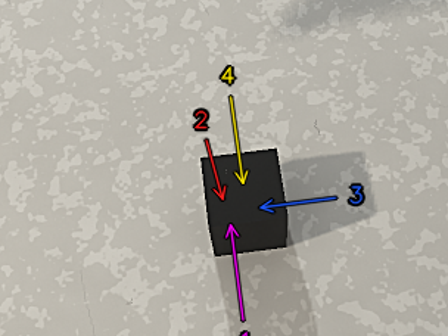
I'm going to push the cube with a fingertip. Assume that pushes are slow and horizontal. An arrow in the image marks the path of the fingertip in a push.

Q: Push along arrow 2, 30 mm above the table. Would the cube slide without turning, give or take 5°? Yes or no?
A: No
